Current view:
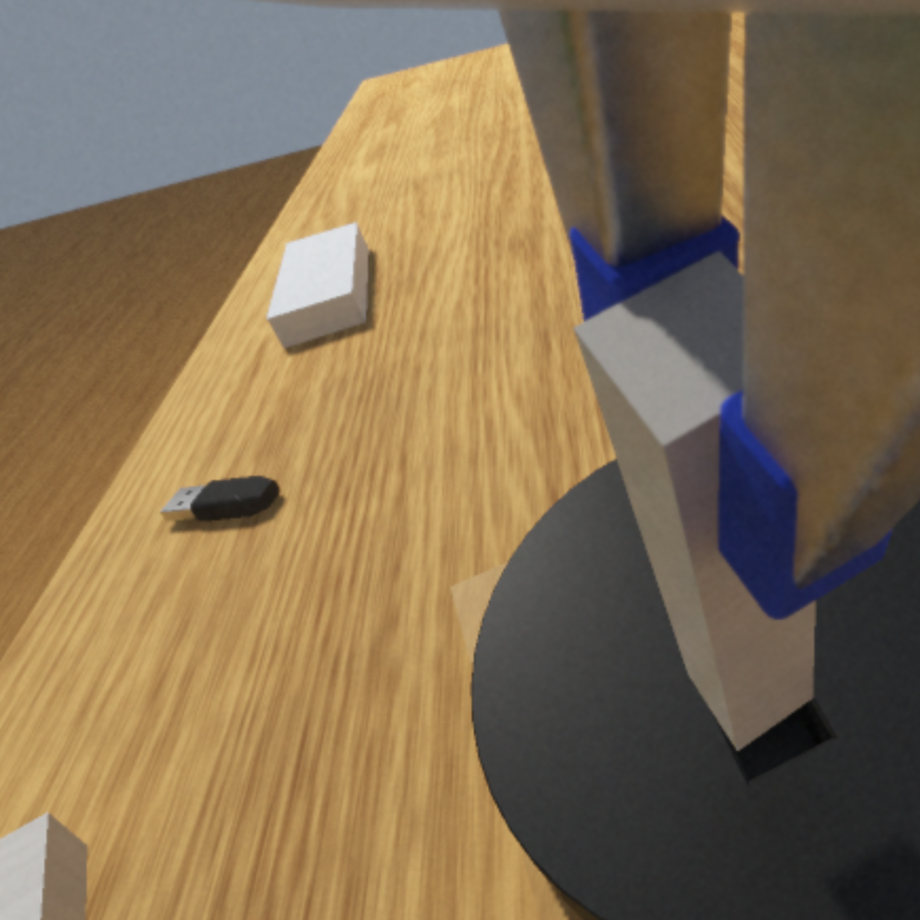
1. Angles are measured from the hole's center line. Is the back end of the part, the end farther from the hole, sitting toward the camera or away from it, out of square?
Toward the camera
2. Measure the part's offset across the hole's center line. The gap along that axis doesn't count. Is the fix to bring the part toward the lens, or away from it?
Away from the lens, 3.6 mm.
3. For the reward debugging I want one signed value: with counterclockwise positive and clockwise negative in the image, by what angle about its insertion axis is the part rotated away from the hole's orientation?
8°
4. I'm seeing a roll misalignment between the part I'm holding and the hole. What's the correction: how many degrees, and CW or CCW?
8° CW
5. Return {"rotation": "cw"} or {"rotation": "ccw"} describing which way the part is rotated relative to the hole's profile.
{"rotation": "ccw"}
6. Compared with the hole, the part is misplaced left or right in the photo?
Left
